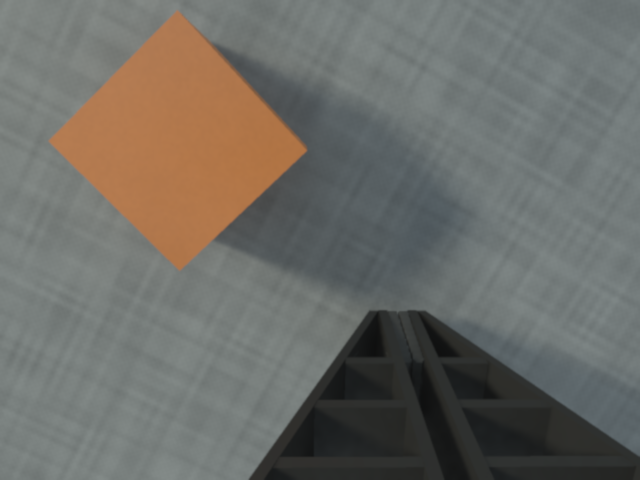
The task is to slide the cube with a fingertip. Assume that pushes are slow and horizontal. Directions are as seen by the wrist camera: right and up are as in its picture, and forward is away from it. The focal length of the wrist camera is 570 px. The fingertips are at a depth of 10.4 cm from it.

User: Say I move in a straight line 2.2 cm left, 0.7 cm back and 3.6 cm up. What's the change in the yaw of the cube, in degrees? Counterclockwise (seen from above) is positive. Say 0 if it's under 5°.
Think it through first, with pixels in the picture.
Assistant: The push goes from (394, 346) to (269, 143).
In the picture, it goes mostly up.
The center of mass is at (195, 144). Projected to the push's height, it's at (203, 143).
The push's line passes right of the center of mass.
Pushing up, right of the center of mass, turns it counterclockwise.
Answer: 20
